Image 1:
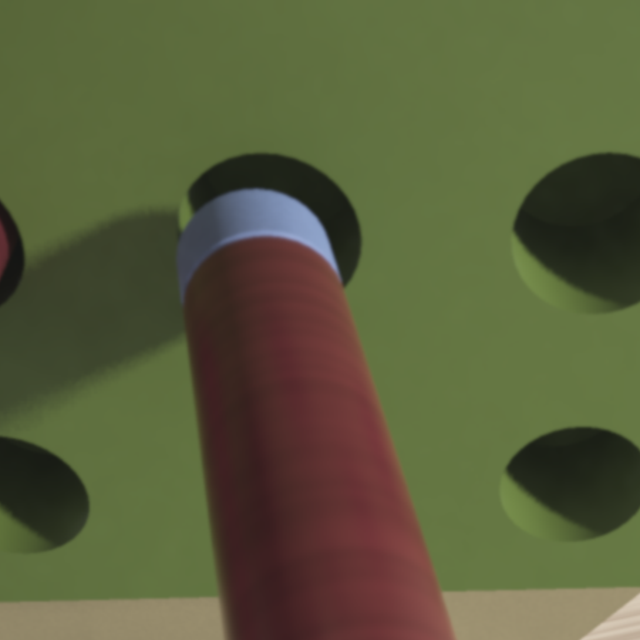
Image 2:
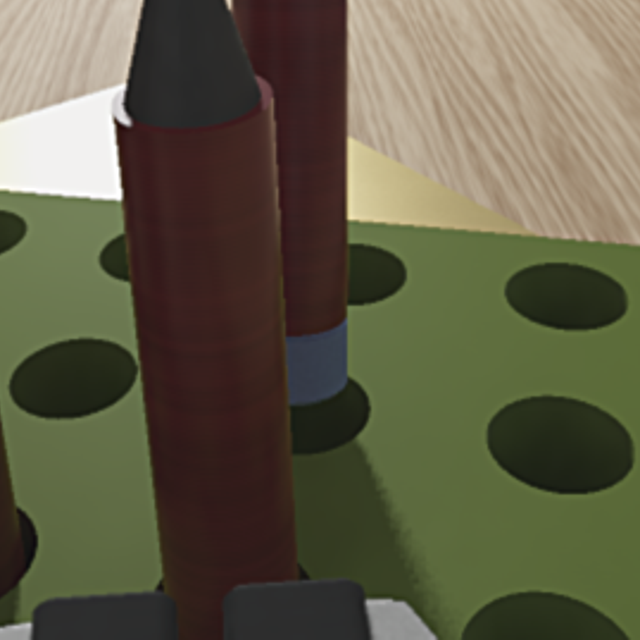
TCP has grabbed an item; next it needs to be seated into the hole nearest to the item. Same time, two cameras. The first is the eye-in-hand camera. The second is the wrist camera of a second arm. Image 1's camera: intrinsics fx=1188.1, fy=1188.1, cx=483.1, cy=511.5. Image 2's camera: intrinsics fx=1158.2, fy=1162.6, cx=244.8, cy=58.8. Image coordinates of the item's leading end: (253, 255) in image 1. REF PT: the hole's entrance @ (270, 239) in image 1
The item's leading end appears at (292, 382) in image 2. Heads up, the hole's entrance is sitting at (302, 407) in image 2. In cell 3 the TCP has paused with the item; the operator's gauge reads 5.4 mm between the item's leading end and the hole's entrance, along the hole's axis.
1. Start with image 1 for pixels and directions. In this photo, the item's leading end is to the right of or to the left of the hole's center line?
Left
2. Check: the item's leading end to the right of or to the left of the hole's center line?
Left
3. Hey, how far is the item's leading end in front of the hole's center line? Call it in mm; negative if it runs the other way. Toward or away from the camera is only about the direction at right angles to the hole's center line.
+1
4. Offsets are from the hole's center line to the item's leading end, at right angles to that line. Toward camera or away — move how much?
1 mm away from the camera.
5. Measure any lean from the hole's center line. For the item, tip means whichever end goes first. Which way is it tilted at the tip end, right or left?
left
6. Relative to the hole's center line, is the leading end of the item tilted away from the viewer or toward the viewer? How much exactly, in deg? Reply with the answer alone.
3° away
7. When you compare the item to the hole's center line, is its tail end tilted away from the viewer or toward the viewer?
Toward
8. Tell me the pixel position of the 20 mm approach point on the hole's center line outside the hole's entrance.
(255, 339)
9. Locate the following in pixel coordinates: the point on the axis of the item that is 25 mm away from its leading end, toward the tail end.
(283, 387)
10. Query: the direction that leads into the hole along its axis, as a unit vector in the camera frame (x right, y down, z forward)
[-0.06, -0.66, 0.74]
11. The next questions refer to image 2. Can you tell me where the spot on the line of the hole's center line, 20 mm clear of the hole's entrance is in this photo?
(297, 293)
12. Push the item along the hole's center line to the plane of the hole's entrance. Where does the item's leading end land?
(294, 412)
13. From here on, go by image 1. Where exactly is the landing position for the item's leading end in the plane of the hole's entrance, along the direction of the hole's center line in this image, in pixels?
(257, 231)
